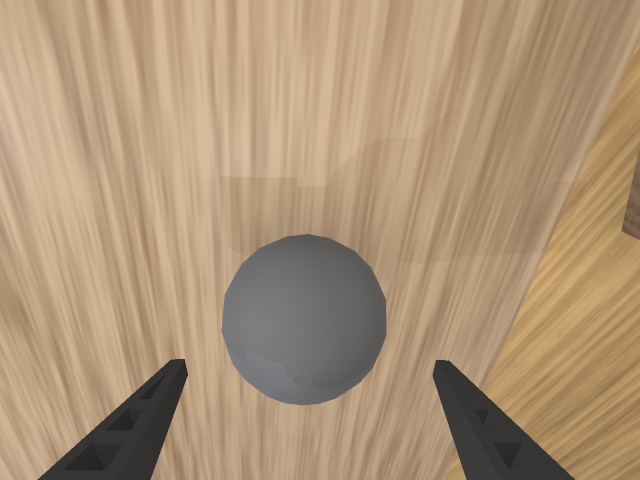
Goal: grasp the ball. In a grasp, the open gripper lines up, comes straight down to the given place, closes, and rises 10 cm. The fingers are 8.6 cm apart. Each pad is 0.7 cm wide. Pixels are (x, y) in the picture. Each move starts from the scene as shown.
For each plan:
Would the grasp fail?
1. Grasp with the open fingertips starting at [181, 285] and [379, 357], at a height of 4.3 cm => No
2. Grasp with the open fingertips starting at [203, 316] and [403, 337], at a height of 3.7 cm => No
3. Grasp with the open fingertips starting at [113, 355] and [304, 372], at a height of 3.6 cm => Yes
